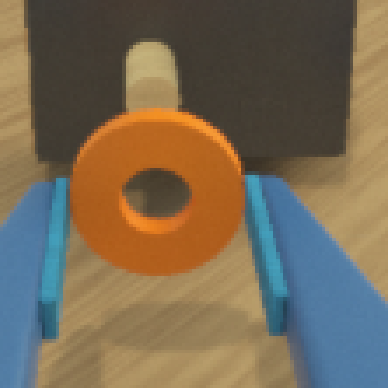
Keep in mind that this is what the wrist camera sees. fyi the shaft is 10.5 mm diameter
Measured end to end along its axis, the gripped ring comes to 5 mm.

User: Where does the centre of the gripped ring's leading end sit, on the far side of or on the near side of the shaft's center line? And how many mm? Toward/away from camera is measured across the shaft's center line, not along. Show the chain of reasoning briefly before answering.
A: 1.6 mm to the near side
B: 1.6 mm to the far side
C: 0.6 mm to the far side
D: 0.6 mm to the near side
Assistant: Leading end at (157, 187), shaft at (152, 101)
Gap along the axis ≈ 36.8 mm
Pushed straight on, it lands at (152, 93)
Its miss has a component of 7.4 px to the near side
Scale that way ≈ 4.76 px/mm
Offset = 7.4 / 4.76 = 1.6 mm
Final answer: A
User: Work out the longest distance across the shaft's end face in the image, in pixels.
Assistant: 54 px
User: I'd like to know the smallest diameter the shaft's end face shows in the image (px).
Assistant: 49 px
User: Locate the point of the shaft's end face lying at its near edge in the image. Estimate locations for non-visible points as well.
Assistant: (151, 76)
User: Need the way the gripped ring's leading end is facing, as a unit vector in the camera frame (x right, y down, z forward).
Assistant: [0.05, -0.35, 0.94]
